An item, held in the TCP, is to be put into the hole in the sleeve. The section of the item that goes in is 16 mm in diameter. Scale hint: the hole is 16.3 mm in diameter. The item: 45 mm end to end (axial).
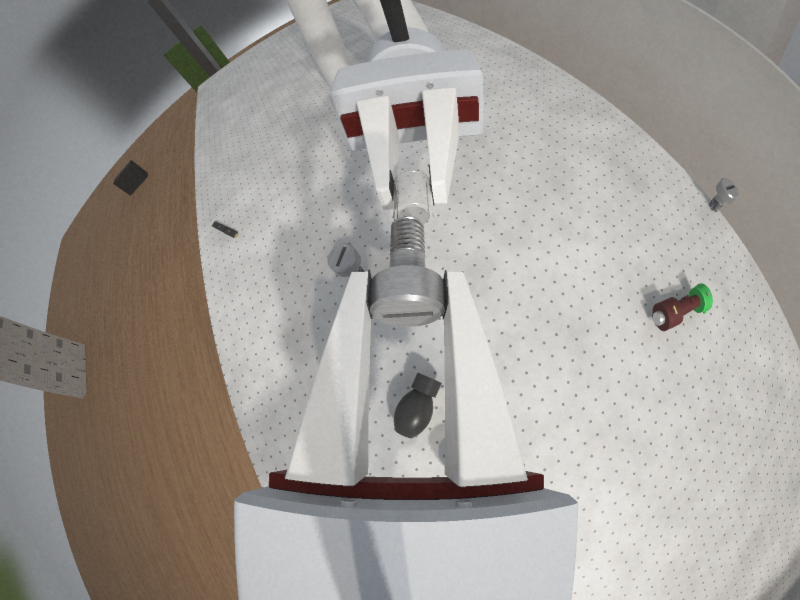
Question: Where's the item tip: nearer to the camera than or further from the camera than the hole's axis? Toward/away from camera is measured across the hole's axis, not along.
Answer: nearer

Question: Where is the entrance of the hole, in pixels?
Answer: (413, 217)

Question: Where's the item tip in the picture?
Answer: (407, 225)

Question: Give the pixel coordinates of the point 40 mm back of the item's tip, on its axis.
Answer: (407, 302)

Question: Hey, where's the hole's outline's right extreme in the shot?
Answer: (429, 216)

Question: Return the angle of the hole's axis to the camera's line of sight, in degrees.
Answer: 50°

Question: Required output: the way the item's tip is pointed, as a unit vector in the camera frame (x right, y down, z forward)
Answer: [0.01, -0.91, 0.41]

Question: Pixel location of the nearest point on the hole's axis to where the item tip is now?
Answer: (413, 232)

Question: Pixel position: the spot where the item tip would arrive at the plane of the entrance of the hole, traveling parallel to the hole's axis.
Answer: (407, 210)

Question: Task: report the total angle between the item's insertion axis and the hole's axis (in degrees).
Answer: 1°
